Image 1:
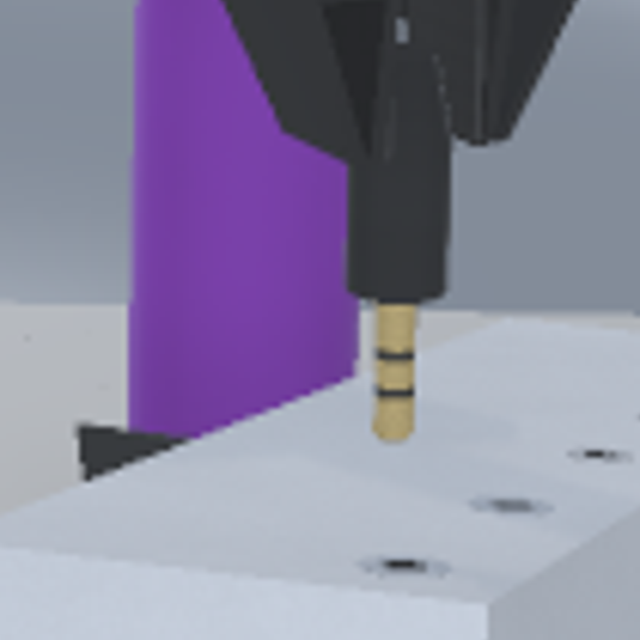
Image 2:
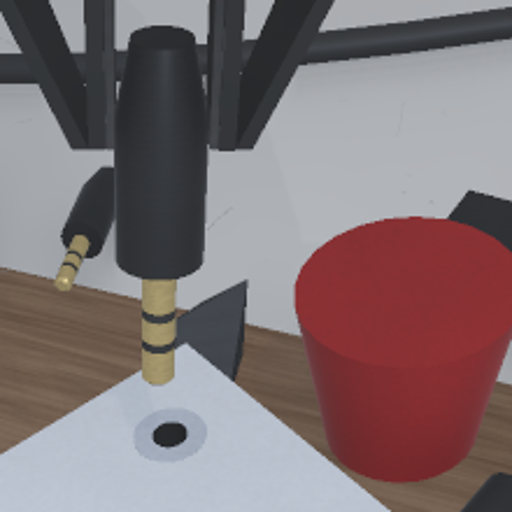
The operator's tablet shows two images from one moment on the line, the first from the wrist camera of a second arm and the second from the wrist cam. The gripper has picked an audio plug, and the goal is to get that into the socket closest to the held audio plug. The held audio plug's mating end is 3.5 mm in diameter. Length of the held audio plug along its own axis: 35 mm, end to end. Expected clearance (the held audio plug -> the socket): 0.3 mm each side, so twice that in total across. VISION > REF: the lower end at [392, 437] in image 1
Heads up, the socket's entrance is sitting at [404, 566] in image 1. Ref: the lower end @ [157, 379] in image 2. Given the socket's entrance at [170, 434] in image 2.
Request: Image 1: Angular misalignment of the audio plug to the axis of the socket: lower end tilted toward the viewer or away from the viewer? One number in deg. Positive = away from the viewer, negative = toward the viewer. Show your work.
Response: If it were straight, the audio plug would be seen about 80° from end-on
It's seen about 68° from end-on
Its rear end leans 80 - 68 = 12° toward the viewer, so its lower end points away from the viewer
Answer: +12
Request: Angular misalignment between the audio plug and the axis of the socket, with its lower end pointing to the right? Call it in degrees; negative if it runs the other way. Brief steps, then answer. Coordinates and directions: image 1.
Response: Lower end at [392, 437]
30 mm back along its center line: [401, 107]
If it were straight, that would be at [406, 94]
The difference has a component of 4.9 px to the left
At about 11.87 px/mm, that's 4.9 / 11.87 = 0.4 mm
Its rear end leans asin(0.4 / 30) = 1° that way, so its lower end points to the right
Answer: +1
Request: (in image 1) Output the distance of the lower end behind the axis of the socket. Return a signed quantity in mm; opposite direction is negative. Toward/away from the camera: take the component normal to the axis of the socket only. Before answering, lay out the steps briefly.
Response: Image 1: lower end at [392, 437], socket at [404, 566]
Image 2: lower end at [157, 379], socket at [170, 434]
Let g be the gap along the axis, d the offset away from image 1's camera, and s the offset to the right in image 1
s ≈ -1.5 mm
In image 1 it looks 11.3 mm out along the axis: 0.98 g + 0.22 d = 11.3
In image 2 it looks 6.0 mm out along the axis: 0.71 g - 0.53 d + 0.46 s = 6.0
Solving: g = 11.0 mm, d = 2.2 mm
Answer: +2.2
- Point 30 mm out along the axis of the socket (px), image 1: [418, 227]
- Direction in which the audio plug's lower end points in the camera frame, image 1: [-0.09, 0.90, 0.44]
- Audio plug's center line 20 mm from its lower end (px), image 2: [160, 199]
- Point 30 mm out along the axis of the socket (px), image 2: [135, 212]
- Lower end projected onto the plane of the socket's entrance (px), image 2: [169, 451]
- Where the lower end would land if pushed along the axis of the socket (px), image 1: [387, 560]
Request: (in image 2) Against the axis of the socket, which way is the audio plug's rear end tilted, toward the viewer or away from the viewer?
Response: Away
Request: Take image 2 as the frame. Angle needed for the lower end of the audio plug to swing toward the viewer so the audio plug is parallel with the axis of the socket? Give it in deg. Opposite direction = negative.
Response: -9
